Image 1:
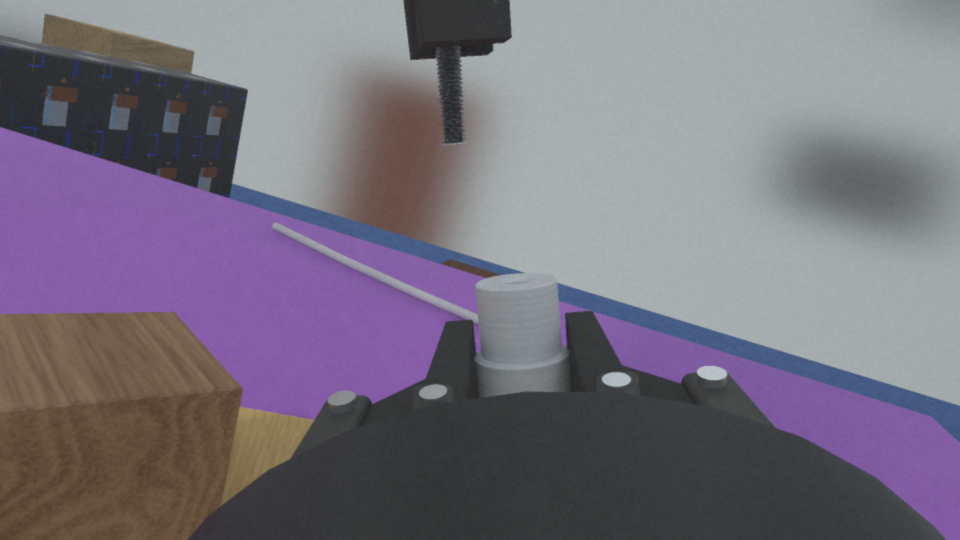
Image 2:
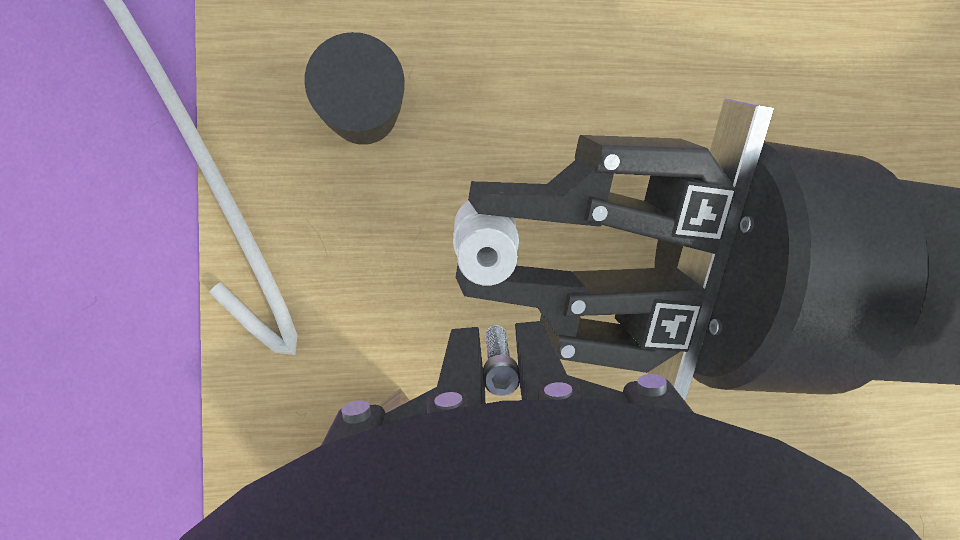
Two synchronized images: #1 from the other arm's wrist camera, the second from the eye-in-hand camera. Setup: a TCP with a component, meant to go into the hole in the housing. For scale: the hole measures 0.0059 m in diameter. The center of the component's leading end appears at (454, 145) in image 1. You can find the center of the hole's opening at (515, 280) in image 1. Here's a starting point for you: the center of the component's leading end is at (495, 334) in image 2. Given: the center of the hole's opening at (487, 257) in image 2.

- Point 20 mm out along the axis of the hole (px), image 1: (508, 181)
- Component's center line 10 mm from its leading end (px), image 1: (450, 91)
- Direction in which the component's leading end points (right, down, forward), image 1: [0.06, 0.98, 0.18]
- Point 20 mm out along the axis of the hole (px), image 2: (489, 283)
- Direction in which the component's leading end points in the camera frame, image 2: [-0.03, -0.31, 0.95]
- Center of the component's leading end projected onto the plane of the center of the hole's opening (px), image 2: (492, 292)
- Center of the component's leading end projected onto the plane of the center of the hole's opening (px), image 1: (466, 287)
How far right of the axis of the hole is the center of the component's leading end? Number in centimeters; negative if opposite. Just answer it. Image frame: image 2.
+0.05
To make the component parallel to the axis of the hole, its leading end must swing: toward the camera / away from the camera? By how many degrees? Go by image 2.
Toward, 1.3°
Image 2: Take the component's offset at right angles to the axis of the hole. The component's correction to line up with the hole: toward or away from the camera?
Toward
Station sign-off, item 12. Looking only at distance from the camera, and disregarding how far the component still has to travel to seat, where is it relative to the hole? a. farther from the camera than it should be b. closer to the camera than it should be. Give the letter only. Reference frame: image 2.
a
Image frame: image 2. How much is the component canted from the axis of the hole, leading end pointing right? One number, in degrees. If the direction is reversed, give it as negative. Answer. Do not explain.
-1.2
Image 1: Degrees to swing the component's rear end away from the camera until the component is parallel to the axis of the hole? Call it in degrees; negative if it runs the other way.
+0.9
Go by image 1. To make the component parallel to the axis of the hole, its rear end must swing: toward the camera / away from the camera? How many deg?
Away, 0.9°
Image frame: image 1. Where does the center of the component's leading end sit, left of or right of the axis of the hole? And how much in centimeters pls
Left, 0.99 cm
